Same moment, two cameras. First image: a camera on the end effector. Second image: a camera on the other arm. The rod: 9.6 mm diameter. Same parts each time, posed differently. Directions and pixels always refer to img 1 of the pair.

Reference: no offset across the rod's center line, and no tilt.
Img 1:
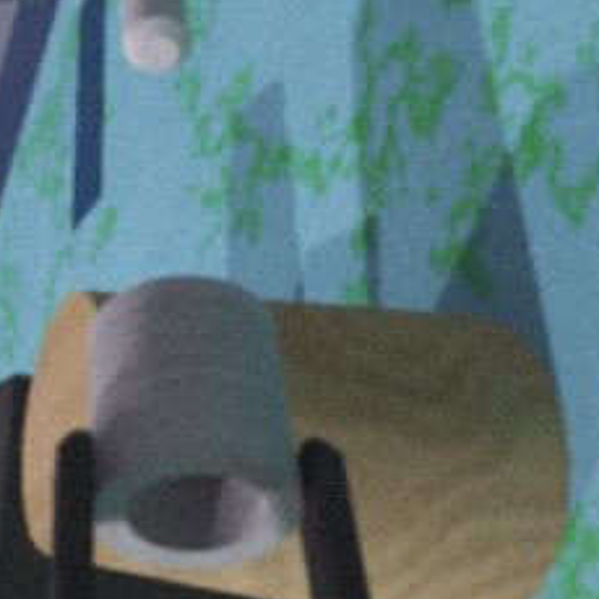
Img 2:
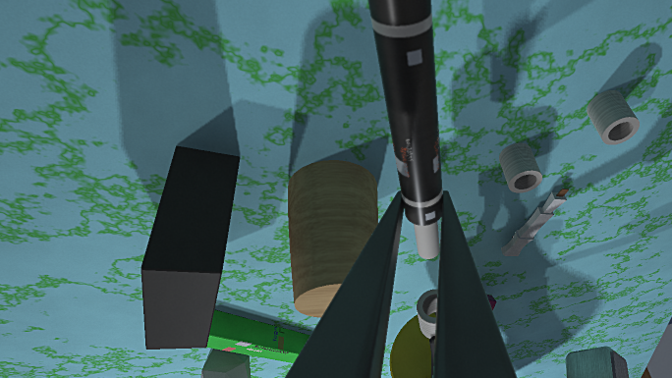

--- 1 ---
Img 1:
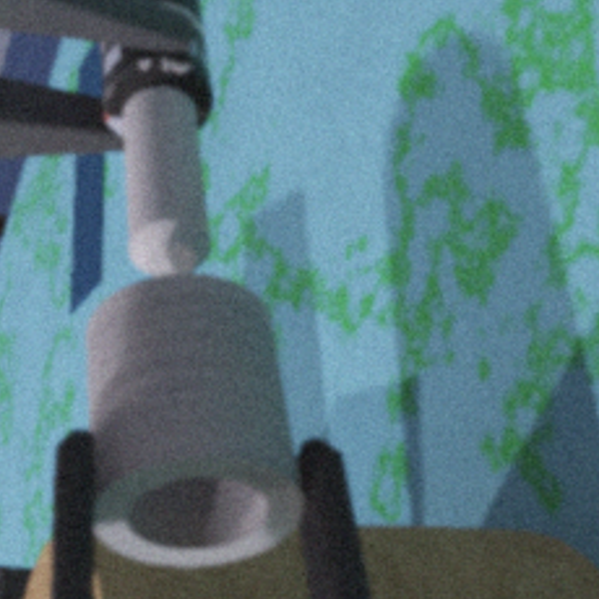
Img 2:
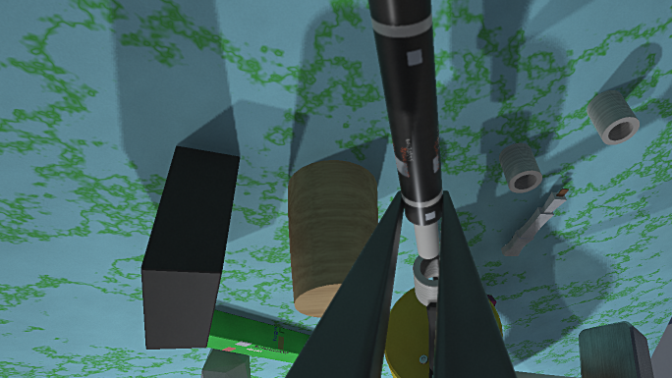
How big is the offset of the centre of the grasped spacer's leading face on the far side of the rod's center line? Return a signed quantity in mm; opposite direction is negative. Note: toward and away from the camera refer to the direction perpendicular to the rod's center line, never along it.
-1.7
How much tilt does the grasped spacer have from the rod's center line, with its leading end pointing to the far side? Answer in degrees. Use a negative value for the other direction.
-3
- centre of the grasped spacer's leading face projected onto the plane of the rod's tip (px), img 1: (172, 250)

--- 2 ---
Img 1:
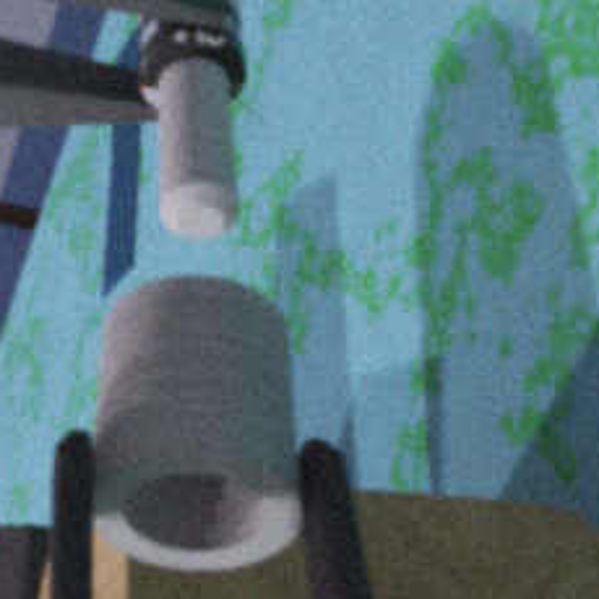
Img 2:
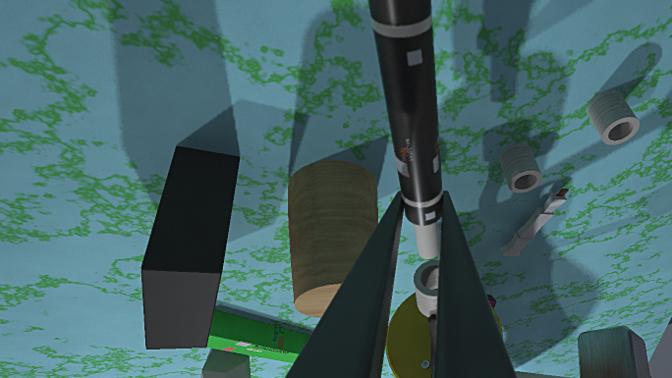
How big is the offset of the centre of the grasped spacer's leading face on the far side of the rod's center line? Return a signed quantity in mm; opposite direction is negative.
-1.8
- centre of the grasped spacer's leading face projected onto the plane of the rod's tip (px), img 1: (190, 212)

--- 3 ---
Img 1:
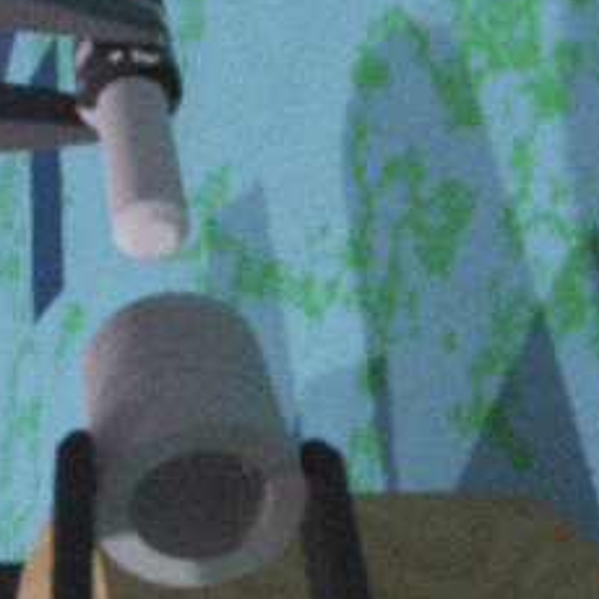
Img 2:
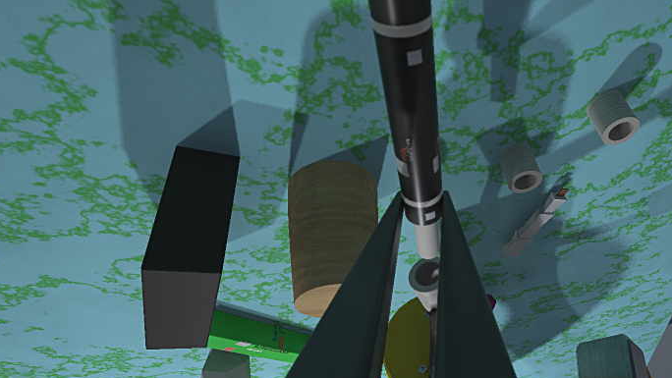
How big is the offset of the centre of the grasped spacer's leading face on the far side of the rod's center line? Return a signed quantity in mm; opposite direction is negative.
1.5
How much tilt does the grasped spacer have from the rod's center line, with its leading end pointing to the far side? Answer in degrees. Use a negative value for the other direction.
14
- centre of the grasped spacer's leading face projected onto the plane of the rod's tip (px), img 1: (151, 249)

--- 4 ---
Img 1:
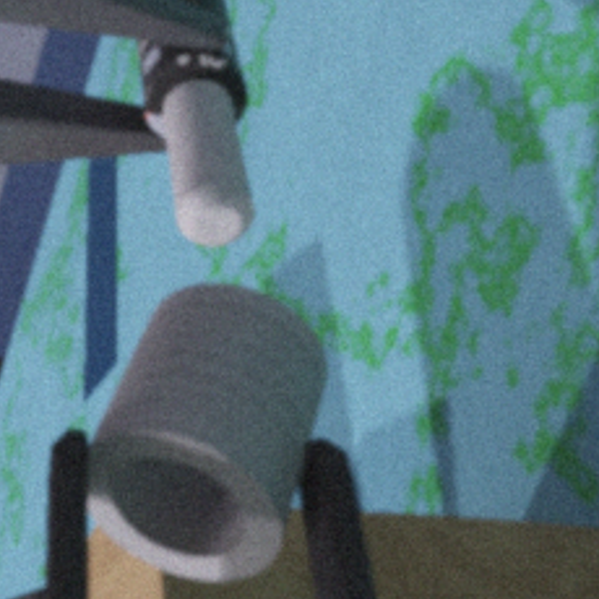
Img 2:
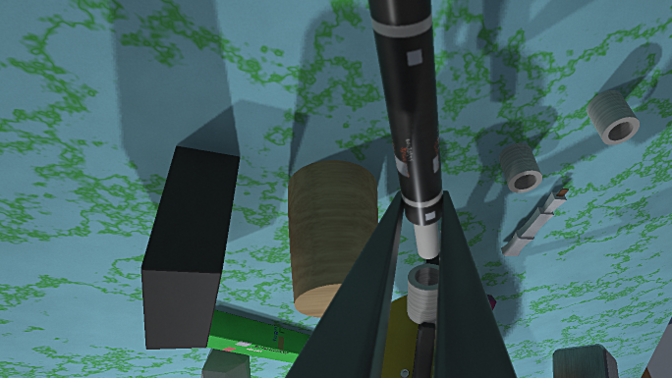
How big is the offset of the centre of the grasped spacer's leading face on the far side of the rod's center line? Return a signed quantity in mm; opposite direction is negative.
1.4
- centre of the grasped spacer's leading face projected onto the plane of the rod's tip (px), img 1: (216, 234)

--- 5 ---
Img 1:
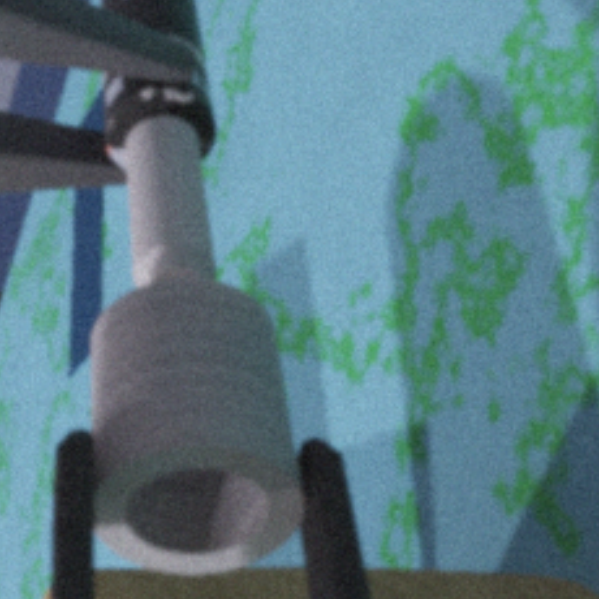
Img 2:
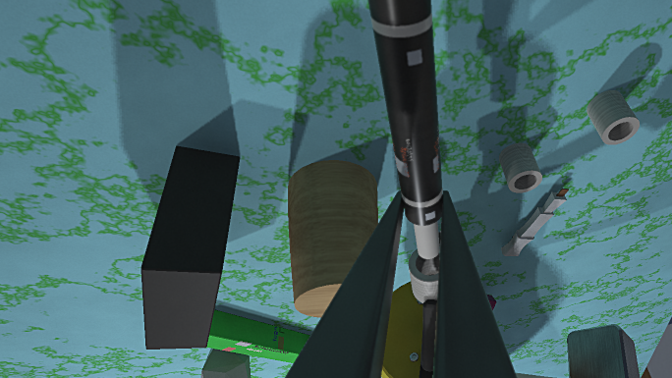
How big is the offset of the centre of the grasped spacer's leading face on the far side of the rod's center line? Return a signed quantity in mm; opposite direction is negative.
0.0
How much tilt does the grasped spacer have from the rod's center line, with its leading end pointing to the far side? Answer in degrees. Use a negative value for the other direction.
0
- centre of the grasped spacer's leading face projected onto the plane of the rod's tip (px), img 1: (177, 286)
